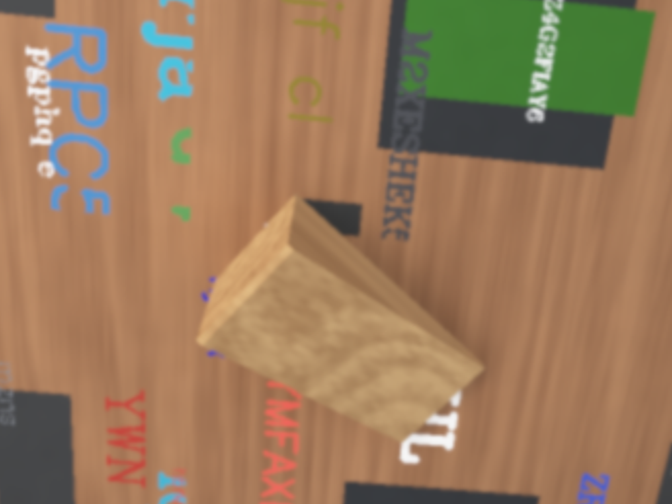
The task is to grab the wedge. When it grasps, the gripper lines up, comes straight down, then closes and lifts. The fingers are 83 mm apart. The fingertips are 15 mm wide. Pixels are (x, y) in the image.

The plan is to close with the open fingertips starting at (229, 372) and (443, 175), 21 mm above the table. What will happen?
It's held firmly, and lifts cleanly.
